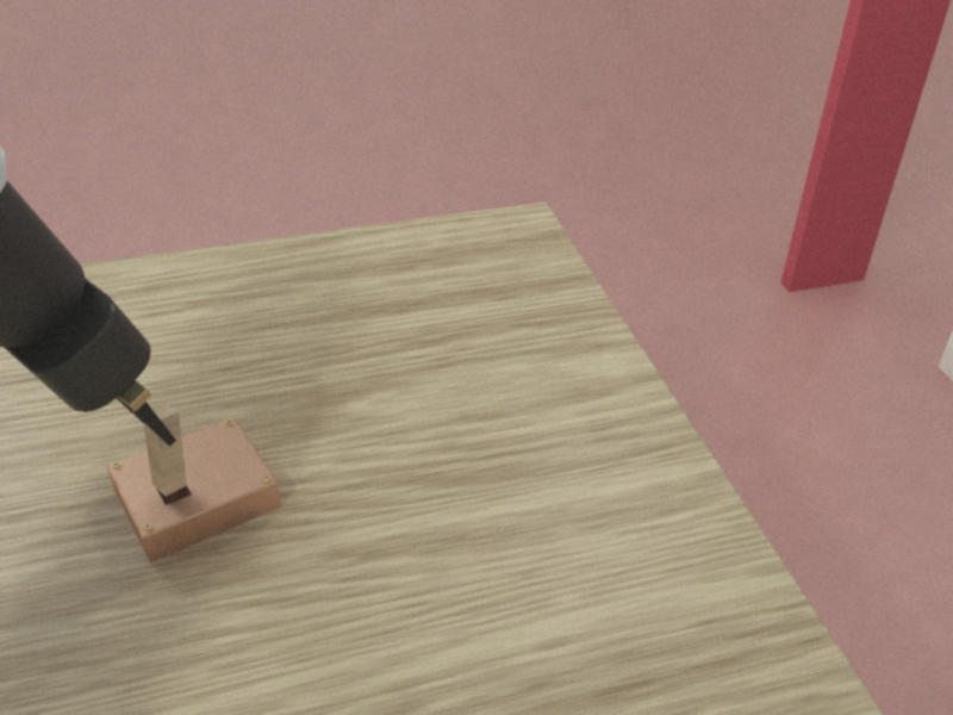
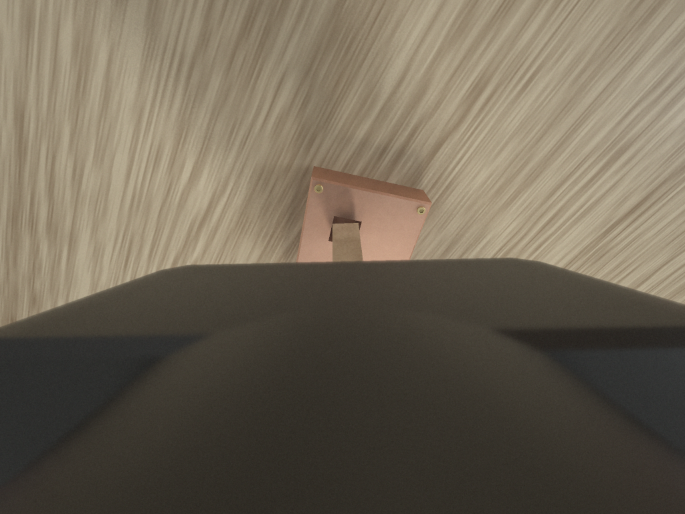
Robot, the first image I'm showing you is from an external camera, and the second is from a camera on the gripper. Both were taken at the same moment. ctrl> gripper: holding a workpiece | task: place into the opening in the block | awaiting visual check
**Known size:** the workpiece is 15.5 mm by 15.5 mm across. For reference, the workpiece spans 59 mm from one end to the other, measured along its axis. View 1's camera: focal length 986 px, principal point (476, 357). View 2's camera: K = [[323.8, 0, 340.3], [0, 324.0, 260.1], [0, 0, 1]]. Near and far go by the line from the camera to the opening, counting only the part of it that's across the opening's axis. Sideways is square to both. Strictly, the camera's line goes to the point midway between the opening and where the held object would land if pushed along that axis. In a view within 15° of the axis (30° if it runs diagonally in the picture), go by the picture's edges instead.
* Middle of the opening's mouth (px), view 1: (174, 491)
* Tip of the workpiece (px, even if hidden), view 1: (169, 485)
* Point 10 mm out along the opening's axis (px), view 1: (171, 480)
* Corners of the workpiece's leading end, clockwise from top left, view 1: (153, 484), (173, 474), (186, 485), (166, 496)
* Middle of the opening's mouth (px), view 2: (344, 231)
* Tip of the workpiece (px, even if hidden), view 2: (345, 233)
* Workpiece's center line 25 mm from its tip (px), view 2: (347, 258)
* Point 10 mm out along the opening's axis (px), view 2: (345, 238)
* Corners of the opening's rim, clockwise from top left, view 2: (334, 216), (361, 221), (355, 246), (328, 240)
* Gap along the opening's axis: 6.7 mm
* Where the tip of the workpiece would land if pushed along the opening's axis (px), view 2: (345, 229)
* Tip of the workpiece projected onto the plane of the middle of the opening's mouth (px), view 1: (171, 492)
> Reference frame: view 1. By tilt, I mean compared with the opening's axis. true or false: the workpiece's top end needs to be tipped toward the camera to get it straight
true
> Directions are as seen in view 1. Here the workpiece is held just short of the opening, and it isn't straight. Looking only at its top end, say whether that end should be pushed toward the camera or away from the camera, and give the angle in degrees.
Toward the camera, 3°
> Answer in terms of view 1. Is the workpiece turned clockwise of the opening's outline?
No.
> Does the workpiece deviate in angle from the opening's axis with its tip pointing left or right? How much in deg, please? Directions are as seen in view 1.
Left, 5°
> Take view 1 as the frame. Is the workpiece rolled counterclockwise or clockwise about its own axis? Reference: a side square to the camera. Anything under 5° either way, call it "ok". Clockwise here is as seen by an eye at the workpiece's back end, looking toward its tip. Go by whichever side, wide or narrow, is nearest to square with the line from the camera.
Counterclockwise
